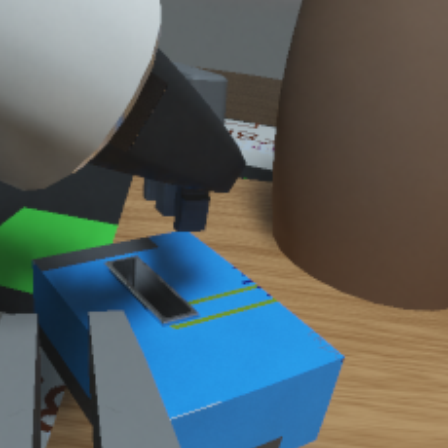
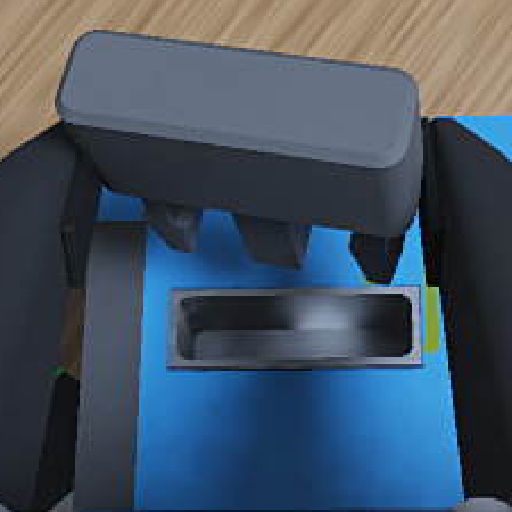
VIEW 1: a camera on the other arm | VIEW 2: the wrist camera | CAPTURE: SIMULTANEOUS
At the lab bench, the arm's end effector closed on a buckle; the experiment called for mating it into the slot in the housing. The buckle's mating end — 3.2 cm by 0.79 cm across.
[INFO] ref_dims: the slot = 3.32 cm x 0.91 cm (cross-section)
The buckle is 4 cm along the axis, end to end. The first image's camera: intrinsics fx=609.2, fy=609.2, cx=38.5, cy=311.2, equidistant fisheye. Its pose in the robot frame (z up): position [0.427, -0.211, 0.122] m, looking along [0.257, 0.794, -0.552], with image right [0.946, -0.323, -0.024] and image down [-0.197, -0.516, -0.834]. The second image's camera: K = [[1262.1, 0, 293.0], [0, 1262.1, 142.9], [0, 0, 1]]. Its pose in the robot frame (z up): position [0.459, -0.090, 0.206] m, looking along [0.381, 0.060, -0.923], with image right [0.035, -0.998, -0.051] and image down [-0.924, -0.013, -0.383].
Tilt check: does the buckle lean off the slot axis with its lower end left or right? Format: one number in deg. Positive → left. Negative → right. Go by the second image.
-4

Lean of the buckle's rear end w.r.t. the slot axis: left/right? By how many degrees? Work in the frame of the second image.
left, 4°

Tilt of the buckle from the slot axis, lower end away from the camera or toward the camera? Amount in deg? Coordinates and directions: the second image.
toward, 4°

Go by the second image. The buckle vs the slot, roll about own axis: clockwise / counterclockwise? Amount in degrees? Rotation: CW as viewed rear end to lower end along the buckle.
clockwise, 12°

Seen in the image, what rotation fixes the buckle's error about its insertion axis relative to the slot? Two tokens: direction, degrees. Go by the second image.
anticlockwise 12

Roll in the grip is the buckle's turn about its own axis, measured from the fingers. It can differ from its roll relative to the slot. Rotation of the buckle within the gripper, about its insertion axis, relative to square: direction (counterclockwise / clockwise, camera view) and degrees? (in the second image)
clockwise, 12°

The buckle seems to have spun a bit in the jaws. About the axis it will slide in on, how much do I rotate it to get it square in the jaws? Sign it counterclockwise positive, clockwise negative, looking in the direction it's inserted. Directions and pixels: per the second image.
12°

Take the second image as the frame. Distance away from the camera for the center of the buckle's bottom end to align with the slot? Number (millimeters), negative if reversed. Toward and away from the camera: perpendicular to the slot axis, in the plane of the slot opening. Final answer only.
-5.7

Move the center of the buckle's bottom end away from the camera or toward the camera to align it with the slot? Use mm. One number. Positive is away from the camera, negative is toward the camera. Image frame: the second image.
-5.7

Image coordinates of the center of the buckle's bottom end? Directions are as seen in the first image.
(172, 212)

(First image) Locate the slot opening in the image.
(149, 285)

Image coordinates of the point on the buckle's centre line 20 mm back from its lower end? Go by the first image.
(177, 141)

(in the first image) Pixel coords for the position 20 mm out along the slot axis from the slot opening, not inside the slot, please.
(154, 222)

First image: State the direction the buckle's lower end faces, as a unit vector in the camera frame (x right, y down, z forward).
[0.00, 0.88, 0.48]

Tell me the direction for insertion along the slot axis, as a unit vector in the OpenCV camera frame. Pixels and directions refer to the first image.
[0.02, 0.83, 0.55]

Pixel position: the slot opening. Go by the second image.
(294, 326)

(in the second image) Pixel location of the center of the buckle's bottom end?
(284, 238)

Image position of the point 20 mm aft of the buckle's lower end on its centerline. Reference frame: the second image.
(261, 173)

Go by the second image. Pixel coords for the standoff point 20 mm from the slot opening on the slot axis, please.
(286, 286)

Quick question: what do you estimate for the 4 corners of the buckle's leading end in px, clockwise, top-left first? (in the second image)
(183, 192), (402, 227), (391, 286), (168, 249)

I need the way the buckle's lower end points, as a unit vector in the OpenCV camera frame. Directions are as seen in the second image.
[0.12, 0.43, 0.89]

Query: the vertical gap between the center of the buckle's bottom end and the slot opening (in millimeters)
21.9 mm

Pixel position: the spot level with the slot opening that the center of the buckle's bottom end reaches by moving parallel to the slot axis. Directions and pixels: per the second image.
(293, 286)

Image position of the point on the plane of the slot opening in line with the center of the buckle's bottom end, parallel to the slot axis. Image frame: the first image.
(166, 281)
